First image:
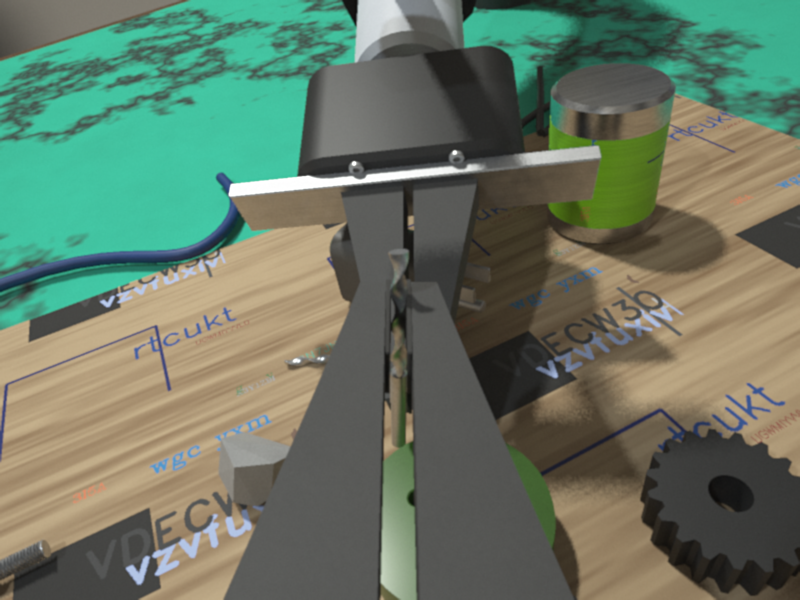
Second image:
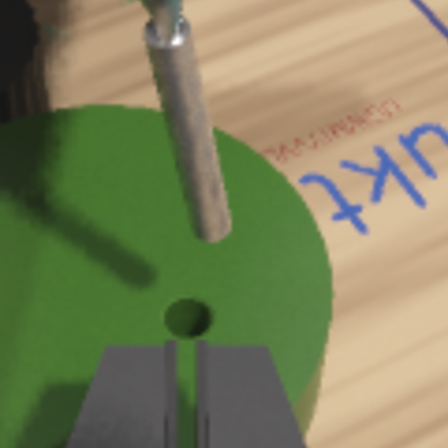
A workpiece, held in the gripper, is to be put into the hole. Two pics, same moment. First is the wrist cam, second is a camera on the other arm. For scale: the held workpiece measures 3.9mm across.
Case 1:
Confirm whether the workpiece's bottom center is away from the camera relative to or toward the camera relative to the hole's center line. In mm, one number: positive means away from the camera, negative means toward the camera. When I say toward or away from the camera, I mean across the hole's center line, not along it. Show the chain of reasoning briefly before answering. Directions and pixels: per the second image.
The second image: bottom at (211, 228), hole at (187, 316)
The first image: bottom at (398, 442), hole at (417, 497)
Let g be the gap along the axis, d the offset away from the second image's camera, and s the offset to the right in the second image
s ≈ 2.4 mm
In the second image it looks 8.4 mm out along the axis: 0.54 g + 0.84 d - 0.01 s = 8.4
In the first image it looks 14.4 mm out along the axis: 0.51 g - 0.83 d + 0.22 s = 14.4
Solving: g = 21.3 mm, d = -3.6 mm
=> -3.6

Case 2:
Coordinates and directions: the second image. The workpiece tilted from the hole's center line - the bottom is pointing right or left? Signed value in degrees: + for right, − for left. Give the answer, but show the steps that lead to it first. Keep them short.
Bottom at (211, 228)
20 mm back along its center line: (180, 89)
If it were straight, that would be at (214, 86)
The difference has a component of 34.4 px left
At about 12.02 px/mm, that's 34.4 / 12.02 = 2.9 mm
Its back end leans asin(2.9 / 20) = 8° that way, so its bottom points right
=> 8
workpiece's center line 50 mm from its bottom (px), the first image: (398, 297)
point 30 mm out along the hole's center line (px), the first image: (402, 434)
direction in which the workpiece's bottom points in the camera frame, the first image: [0.00, 0.75, 0.66]
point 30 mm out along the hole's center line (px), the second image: (186, 140)
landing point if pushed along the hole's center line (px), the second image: (209, 344)
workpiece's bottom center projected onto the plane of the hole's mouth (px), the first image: (409, 486)
